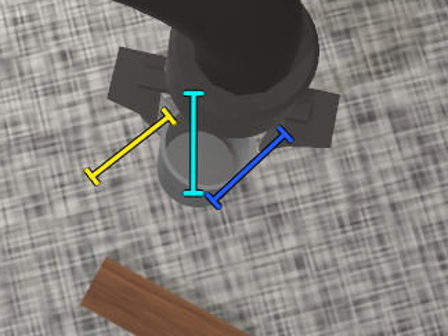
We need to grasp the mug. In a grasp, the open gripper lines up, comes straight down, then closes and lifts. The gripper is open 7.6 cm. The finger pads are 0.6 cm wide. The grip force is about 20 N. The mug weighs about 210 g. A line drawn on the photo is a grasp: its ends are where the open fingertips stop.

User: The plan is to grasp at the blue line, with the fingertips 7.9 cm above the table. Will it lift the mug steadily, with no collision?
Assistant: No
